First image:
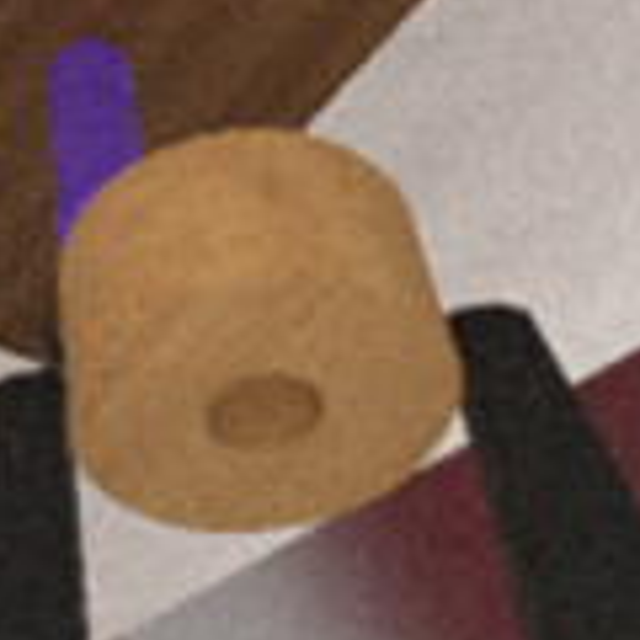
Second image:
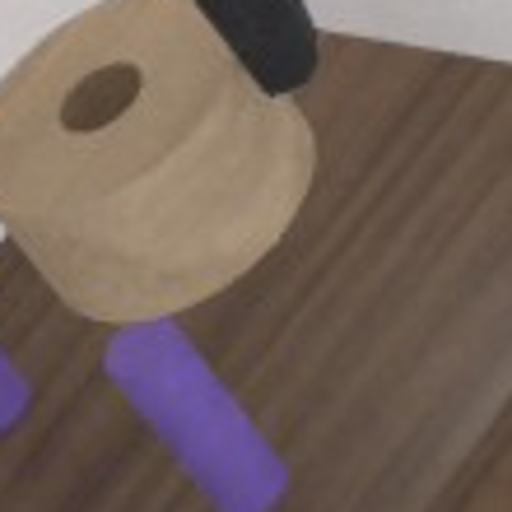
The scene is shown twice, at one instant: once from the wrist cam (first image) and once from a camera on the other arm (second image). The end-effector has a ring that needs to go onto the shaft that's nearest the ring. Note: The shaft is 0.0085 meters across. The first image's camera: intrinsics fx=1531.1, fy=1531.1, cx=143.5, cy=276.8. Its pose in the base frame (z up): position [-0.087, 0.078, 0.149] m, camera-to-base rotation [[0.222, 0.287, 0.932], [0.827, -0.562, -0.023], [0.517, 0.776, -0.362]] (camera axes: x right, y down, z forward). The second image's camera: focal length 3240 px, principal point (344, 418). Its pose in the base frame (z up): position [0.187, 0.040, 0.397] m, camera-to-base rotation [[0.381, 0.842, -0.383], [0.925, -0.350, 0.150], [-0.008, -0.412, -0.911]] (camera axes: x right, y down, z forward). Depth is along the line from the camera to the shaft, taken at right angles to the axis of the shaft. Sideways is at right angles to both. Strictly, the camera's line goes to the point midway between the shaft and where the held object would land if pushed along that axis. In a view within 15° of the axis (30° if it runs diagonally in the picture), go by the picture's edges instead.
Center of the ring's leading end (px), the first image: (238, 268)
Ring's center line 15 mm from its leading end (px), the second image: (108, 108)
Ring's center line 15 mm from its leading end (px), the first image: (262, 400)
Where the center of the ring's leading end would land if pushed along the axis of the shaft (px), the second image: (235, 280)
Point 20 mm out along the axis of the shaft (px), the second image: (40, 218)
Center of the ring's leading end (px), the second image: (182, 207)
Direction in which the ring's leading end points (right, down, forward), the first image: [-0.08, -0.70, 0.71]
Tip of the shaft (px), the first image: (102, 231)
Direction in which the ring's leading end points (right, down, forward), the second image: [0.46, 0.62, 0.64]
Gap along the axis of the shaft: 11 mm

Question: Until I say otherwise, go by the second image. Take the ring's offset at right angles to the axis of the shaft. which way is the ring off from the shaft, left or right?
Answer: right
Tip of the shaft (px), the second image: (139, 345)
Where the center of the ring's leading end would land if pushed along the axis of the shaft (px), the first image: (221, 182)
